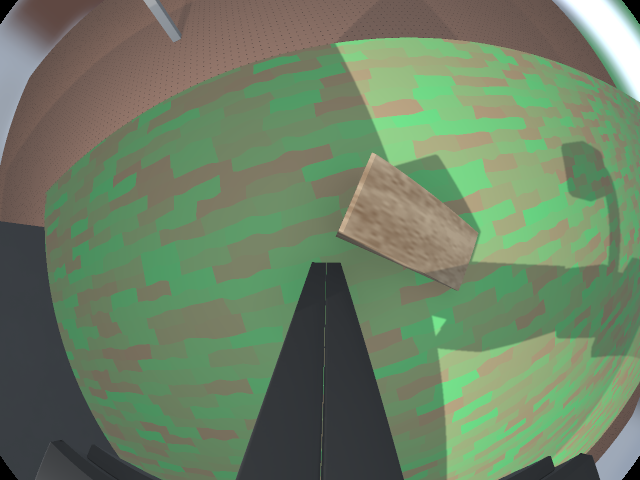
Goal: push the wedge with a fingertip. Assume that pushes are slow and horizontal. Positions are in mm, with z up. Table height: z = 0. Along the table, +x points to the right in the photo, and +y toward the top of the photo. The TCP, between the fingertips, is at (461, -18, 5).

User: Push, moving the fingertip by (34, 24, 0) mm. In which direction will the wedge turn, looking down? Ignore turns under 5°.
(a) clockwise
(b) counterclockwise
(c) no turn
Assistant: a
